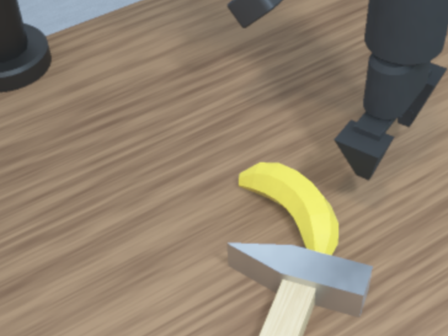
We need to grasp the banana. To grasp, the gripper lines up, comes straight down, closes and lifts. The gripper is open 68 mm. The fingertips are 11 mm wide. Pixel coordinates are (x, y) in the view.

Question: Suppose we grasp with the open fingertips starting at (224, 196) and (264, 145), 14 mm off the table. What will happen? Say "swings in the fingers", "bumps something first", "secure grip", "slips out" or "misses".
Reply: slips out
